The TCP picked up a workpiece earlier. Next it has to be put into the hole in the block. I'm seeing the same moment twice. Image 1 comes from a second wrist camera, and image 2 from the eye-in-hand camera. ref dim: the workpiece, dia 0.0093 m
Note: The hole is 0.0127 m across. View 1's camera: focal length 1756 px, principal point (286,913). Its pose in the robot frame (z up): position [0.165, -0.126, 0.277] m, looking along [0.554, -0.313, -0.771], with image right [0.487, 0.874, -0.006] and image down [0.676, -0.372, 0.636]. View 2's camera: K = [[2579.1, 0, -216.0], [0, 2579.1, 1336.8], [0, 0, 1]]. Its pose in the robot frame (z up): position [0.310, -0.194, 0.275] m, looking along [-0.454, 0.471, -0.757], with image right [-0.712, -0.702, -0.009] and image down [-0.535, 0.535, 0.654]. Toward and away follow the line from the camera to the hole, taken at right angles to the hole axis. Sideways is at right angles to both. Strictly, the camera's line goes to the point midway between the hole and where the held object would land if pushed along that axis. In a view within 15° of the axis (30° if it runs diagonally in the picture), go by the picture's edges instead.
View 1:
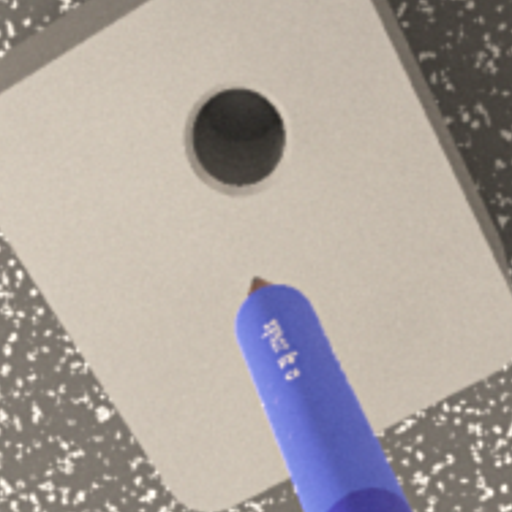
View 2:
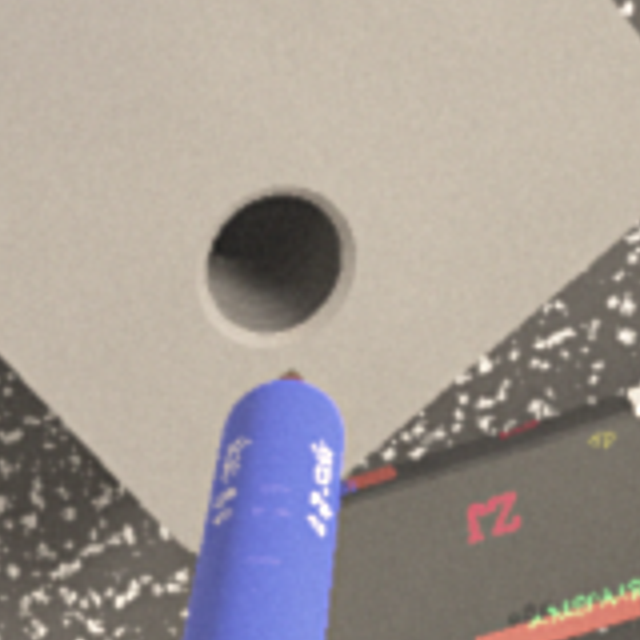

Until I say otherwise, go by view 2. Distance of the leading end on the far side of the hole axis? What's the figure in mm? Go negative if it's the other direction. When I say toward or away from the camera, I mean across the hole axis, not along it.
-5.8

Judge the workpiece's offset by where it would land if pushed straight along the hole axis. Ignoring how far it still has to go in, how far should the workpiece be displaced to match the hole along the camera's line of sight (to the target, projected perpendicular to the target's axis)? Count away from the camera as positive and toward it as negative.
+5.8 mm

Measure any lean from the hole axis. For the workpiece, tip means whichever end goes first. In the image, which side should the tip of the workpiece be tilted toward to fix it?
Left

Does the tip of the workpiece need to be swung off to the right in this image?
No.
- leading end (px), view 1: (256,280)
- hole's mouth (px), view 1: (238,140)
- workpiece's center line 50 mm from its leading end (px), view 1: (342,476)
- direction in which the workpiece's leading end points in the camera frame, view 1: [-0.18, -0.65, 0.73]
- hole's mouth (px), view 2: (275,268)
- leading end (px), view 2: (291,375)
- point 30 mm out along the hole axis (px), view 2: (324,390)
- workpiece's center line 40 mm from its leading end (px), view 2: (259,596)
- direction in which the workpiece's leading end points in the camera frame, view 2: [0.20, -0.65, 0.73]
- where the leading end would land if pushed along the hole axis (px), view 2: (233,221)
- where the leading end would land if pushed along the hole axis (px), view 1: (261,181)

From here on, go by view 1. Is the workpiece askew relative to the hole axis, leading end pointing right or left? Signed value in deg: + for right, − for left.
-11

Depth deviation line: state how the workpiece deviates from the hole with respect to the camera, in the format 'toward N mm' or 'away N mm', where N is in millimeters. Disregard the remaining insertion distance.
away 5.0 mm

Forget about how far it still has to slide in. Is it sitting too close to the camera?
No
